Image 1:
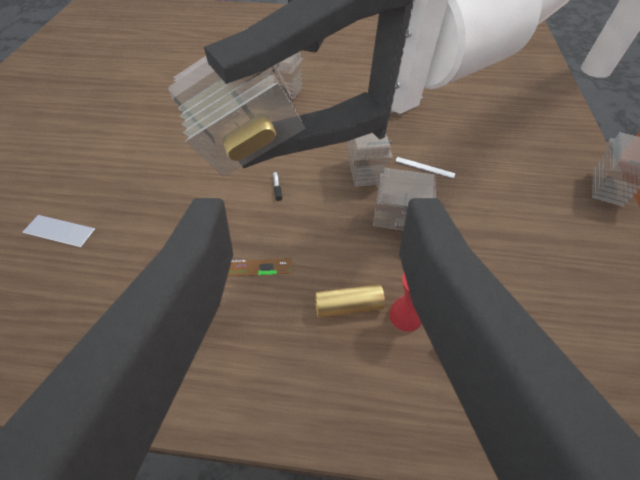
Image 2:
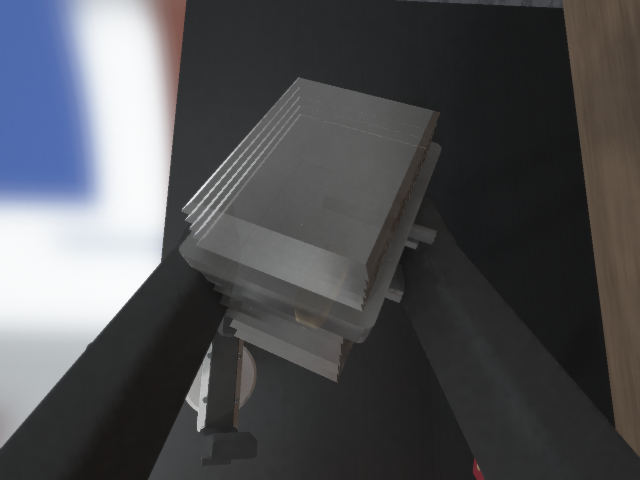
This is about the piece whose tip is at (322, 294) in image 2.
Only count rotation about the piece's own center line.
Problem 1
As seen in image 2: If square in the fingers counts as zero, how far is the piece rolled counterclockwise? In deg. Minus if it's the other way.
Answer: -24
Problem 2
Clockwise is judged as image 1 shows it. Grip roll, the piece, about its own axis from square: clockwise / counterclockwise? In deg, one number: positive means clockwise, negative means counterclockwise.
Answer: -24
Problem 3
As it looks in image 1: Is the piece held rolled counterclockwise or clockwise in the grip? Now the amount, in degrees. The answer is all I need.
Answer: 24° counterclockwise
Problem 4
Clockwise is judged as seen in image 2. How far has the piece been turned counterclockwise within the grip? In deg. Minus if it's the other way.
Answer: -24
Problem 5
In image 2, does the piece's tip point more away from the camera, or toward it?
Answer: away
